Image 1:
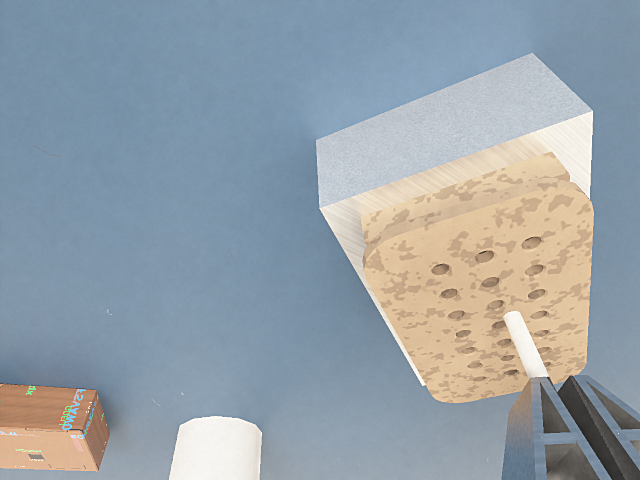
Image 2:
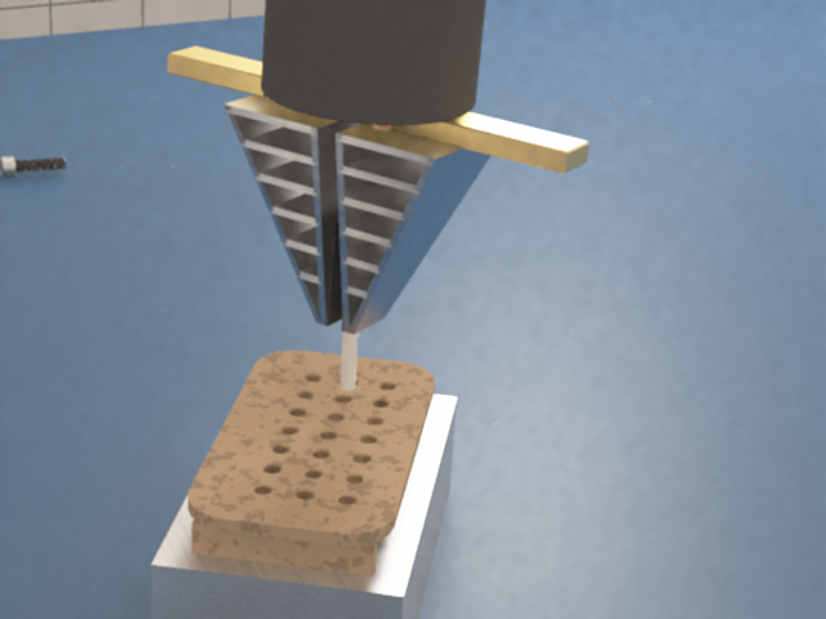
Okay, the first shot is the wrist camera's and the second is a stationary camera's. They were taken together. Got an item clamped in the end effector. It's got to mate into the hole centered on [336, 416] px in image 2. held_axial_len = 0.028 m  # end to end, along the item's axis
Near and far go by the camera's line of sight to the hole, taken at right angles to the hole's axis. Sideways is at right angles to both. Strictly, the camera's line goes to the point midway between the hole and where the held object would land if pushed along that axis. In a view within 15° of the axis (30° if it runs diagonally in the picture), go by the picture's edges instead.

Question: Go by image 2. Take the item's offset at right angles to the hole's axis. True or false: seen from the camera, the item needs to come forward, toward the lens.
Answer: True
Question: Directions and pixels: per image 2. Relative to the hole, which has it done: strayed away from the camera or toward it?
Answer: away
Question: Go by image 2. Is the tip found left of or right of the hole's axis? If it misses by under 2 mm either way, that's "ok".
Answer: Right
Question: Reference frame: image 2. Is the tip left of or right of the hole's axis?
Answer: Right
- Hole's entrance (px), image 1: [496, 306]
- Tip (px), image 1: [510, 313]
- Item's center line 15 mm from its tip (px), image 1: [533, 365]
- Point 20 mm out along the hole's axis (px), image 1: [522, 370]
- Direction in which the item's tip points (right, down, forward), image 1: [-0.05, -0.72, 0.70]
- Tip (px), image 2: [347, 389]
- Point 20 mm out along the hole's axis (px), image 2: [338, 353]
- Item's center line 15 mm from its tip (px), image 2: [349, 342]
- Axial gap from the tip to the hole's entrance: 6.4 mm
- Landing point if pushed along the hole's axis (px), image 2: [347, 409]
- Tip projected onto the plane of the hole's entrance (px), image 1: [502, 294]
